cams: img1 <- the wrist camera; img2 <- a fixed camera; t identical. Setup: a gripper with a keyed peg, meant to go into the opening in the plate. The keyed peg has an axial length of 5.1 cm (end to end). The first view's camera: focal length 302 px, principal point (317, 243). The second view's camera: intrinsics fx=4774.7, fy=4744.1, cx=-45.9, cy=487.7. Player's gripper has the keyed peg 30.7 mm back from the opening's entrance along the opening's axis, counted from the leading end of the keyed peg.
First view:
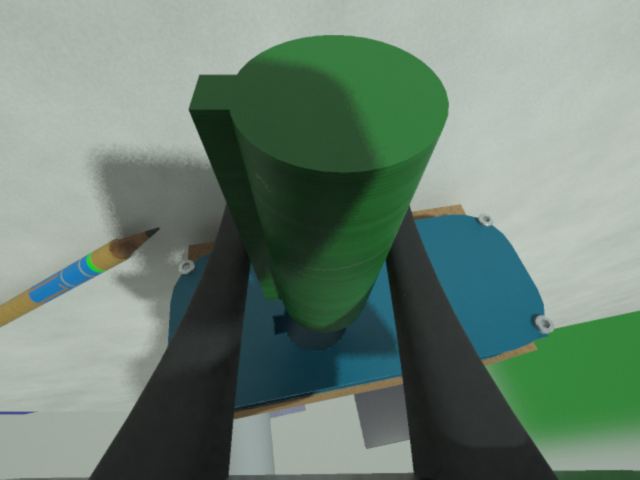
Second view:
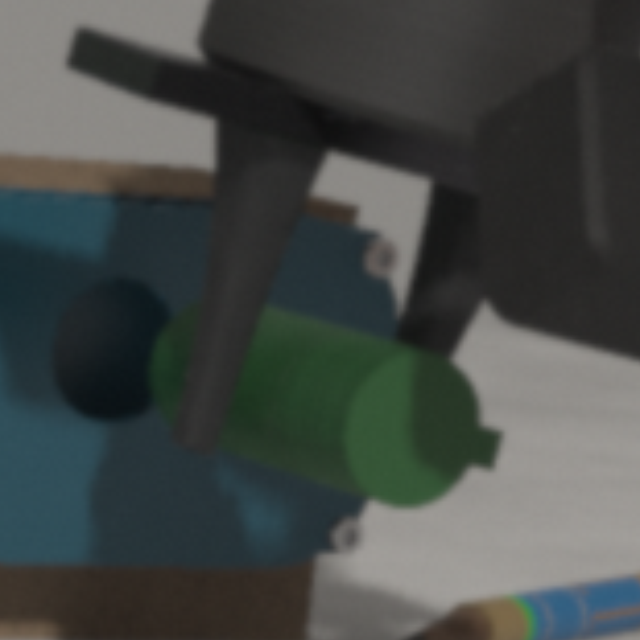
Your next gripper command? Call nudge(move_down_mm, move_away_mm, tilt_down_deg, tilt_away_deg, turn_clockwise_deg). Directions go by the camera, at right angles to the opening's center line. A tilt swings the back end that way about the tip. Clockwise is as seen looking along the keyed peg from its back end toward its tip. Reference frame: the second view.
nudge(1.8, 2.1, 0, 0, -10)
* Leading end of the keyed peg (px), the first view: (324, 289)
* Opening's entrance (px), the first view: (315, 317)
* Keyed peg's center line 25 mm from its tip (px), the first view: (328, 234)
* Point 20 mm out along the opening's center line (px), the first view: (315, 296)
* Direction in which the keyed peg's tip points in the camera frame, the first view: [-0.01, 0.50, 0.87]
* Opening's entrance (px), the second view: (117, 351)
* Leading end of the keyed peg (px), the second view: (215, 368)
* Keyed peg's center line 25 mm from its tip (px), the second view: (309, 398)
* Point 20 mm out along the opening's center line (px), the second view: (186, 373)
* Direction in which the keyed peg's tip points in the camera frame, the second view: [-0.45, -0.18, 0.87]
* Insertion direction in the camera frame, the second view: [-0.45, -0.18, 0.87]
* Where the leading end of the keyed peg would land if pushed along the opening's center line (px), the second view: (109, 335)
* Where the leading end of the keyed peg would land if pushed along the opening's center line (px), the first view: (321, 323)
